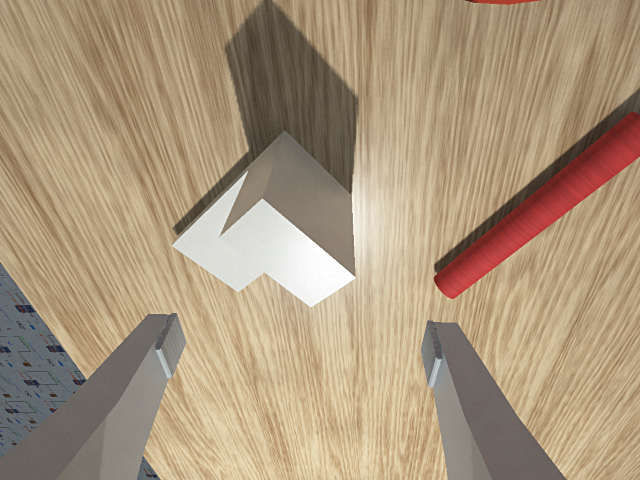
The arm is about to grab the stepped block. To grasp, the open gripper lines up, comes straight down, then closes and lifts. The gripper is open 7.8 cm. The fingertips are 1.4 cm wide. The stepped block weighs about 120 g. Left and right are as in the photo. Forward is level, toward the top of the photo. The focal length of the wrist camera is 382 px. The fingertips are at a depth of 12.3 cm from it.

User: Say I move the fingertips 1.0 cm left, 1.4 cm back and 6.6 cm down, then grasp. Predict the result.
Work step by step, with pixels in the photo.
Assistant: Open fingertips: [213, 241] and [373, 245]
Their height above the table: 4.2 cm
Way in: clear.
The fingers overlap it by 2.7 cm from their tips.
Width at the pads: 4.2 cm
Once gripped, the pads press on it about 10° from head-on.
Weight: about 120 g
Center of mass: [279, 219], 1.8 cm horizontally from the middle of where it's gripped
The pads can hold that.
Answer: It's held firmly, and lifts cleanly.
